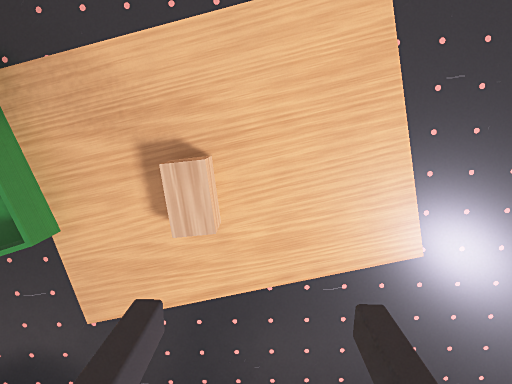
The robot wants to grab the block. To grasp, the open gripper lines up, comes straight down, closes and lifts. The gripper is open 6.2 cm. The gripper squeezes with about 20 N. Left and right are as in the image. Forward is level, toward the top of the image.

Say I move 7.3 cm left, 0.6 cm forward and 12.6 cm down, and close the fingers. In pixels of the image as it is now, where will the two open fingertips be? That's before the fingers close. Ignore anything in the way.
[121, 202] and [203, 203]

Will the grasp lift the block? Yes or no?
No
